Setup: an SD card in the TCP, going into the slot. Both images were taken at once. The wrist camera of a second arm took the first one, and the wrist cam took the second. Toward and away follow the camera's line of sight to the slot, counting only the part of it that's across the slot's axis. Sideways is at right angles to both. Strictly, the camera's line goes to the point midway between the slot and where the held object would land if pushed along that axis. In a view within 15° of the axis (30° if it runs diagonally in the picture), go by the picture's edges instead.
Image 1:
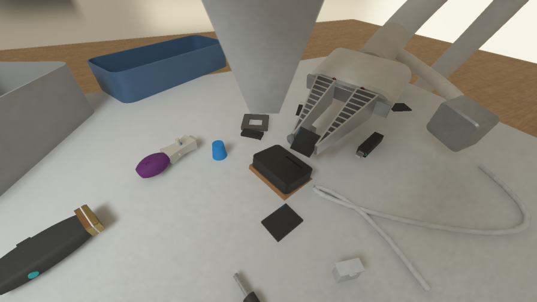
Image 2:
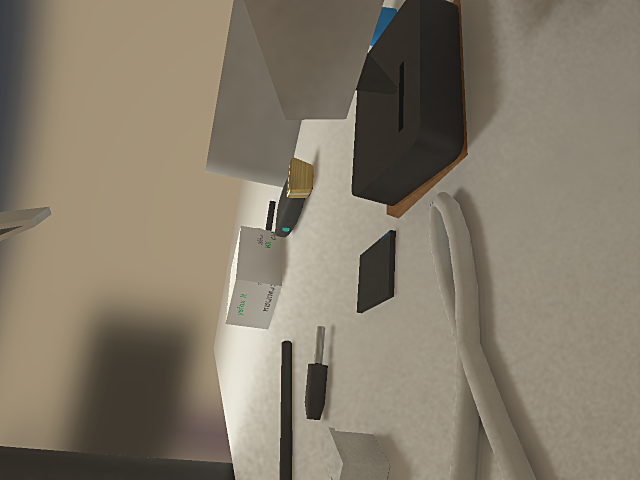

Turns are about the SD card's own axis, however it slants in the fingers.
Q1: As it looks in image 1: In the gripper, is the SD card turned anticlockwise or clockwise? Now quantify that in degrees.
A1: 18 degrees anticlockwise
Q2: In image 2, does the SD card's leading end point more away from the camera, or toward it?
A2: Away
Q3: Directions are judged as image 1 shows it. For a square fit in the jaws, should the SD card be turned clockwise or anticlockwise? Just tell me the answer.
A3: Clockwise
